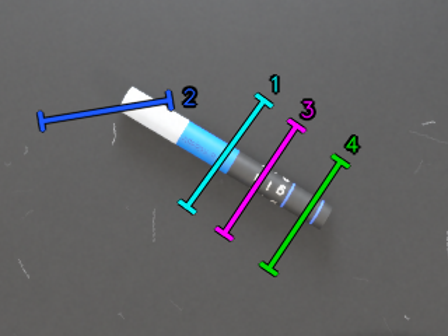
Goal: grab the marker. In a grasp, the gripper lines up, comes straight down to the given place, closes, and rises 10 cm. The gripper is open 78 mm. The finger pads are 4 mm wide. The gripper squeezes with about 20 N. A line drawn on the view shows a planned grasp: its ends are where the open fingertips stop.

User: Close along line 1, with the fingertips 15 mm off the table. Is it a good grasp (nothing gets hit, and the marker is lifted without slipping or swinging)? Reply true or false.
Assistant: false
